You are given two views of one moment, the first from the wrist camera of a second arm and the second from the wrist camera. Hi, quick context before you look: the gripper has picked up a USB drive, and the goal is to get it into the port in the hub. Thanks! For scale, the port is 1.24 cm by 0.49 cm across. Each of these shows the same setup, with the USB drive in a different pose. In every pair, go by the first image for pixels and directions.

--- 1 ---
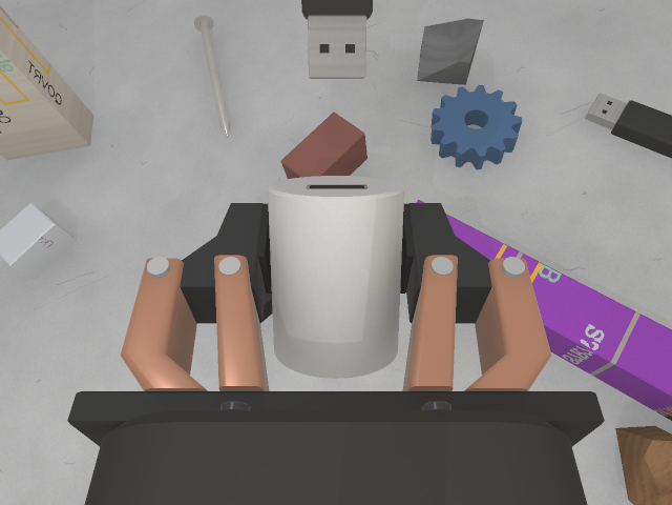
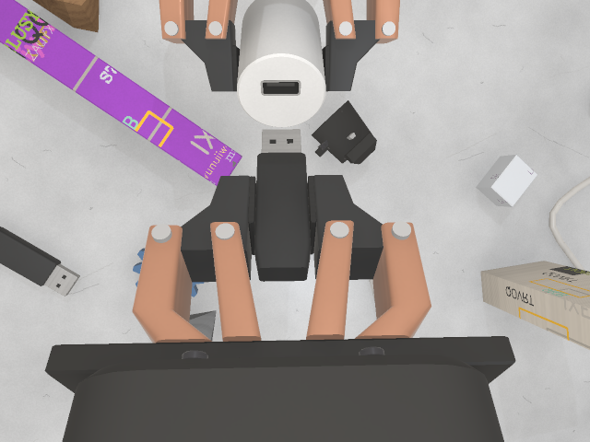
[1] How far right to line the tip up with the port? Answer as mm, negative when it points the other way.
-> 0.0

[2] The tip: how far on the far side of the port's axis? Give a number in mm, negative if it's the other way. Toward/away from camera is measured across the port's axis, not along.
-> 0.0

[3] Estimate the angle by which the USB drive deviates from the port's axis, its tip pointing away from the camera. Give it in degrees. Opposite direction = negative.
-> 0

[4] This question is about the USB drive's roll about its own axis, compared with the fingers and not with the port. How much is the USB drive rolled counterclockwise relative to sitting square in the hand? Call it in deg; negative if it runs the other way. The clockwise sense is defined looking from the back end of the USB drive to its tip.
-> 0
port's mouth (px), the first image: [337, 186]
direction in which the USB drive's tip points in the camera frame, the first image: [0.00, 0.96, 0.29]

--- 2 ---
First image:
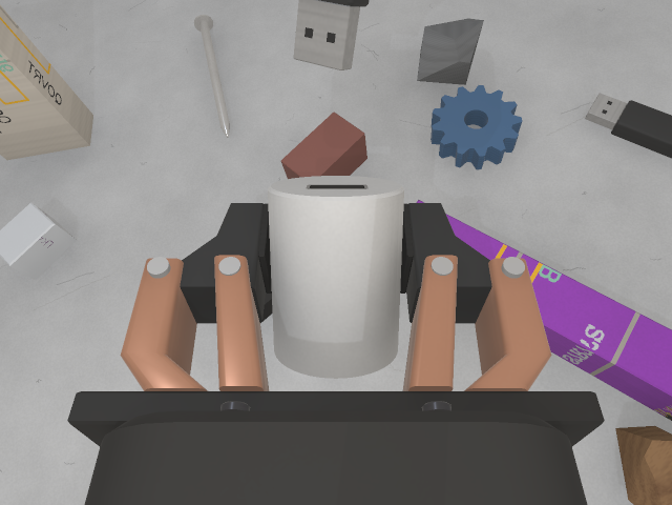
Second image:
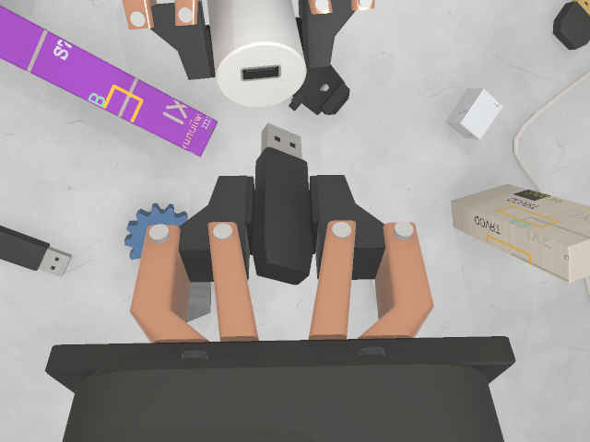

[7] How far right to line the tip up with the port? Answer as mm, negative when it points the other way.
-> +3.2

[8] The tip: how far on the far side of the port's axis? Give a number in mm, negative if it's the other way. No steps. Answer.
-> -0.6

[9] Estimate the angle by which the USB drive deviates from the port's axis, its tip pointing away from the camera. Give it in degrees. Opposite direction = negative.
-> +13

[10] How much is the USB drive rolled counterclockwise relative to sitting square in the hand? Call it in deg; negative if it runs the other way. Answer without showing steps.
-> -29
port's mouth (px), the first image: [337, 186]
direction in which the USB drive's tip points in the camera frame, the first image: [-0.14, 0.86, 0.48]

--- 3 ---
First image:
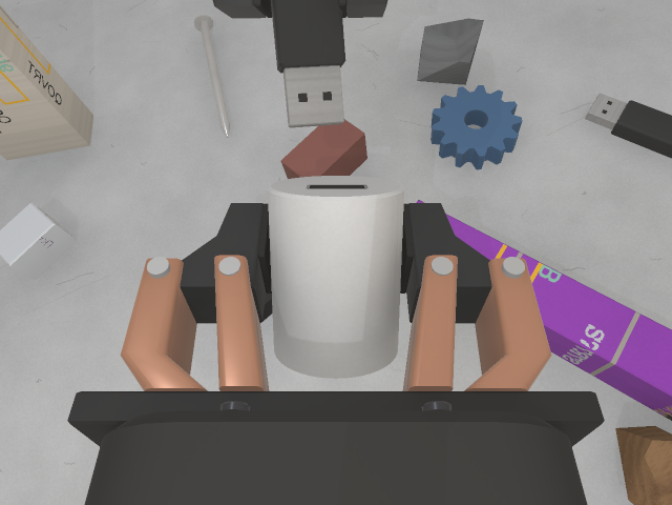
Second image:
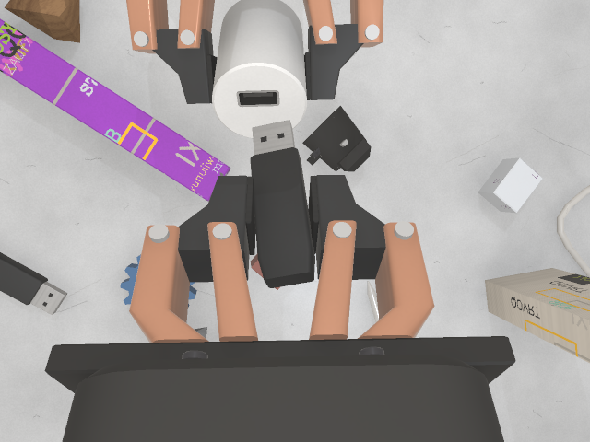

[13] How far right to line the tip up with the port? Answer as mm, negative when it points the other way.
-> +4.6

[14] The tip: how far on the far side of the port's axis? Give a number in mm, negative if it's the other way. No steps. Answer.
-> +0.7

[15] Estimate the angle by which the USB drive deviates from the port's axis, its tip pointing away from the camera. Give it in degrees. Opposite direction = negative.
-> -8

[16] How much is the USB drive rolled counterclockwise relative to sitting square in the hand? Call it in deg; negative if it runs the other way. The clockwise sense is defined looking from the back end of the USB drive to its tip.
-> +11
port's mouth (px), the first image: [337, 186]
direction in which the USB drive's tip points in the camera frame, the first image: [0.08, 0.98, 0.16]

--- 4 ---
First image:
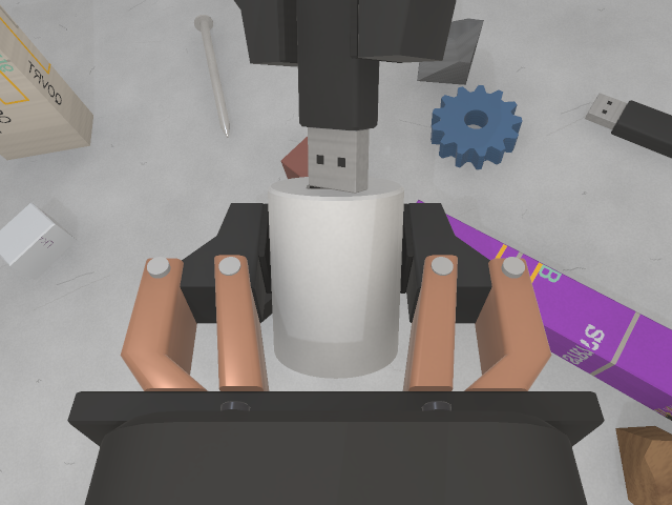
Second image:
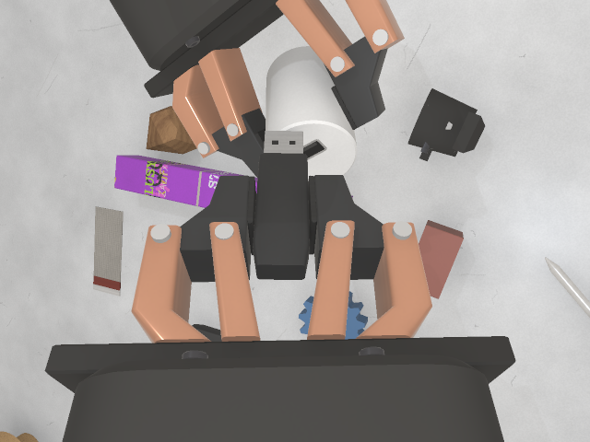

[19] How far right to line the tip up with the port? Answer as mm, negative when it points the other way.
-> -0.1

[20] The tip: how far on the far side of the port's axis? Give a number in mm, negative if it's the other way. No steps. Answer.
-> -12.1

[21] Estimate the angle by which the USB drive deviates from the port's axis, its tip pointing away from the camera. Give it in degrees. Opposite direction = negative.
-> +3

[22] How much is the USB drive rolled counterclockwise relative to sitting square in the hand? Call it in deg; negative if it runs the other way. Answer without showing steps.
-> 0
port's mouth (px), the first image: [337, 186]
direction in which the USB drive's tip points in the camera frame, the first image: [0.00, 0.94, 0.33]

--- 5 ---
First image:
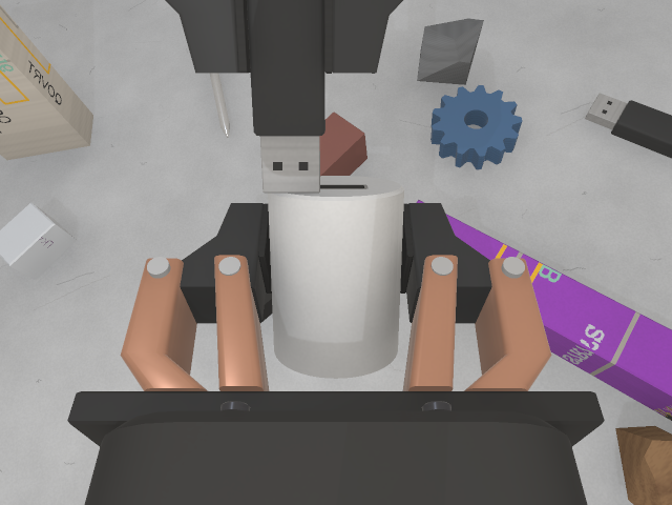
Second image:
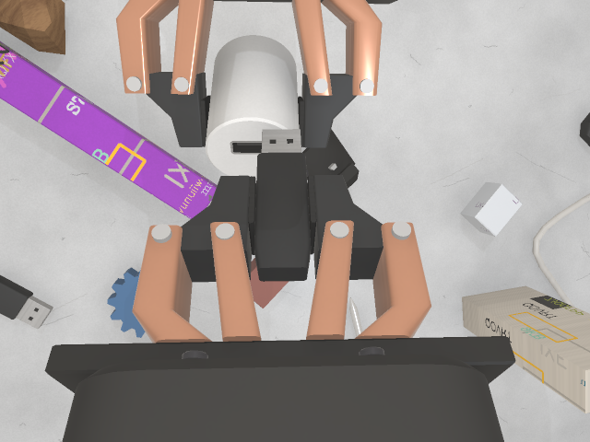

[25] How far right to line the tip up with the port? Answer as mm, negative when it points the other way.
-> +9.9

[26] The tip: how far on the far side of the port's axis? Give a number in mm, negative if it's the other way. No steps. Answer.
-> -6.4

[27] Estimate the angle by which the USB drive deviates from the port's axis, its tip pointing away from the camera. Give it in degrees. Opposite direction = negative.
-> +4

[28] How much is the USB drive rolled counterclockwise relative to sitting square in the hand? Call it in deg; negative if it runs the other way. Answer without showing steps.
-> 0
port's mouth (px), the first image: [337, 186]
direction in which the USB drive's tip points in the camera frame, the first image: [0.00, 0.94, 0.35]

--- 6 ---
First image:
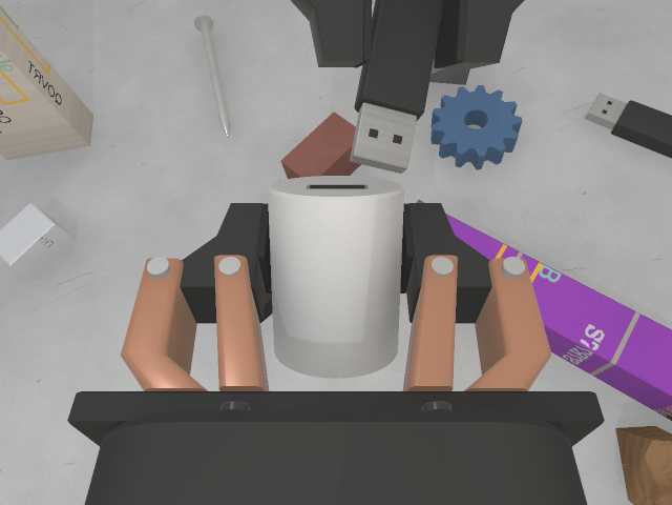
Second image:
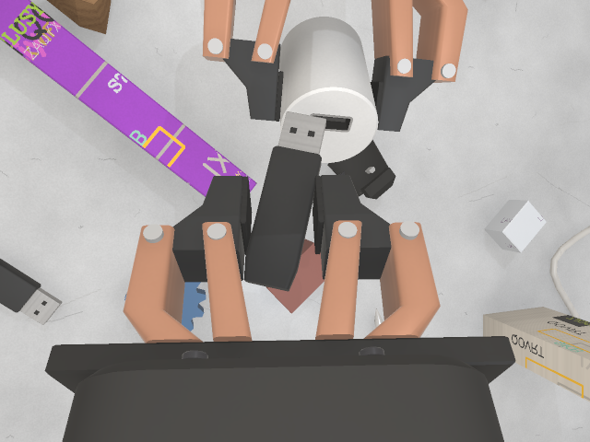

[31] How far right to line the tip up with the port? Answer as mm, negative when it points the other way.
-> -9.0

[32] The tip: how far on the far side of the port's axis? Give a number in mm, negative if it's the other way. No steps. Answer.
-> -5.3

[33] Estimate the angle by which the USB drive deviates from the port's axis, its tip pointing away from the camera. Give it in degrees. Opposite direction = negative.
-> -26

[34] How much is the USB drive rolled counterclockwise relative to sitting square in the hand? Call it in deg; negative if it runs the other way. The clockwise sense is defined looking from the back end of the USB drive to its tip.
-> +3
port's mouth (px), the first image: [337, 186]
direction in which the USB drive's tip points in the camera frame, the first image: [-0.19, 0.97, -0.15]
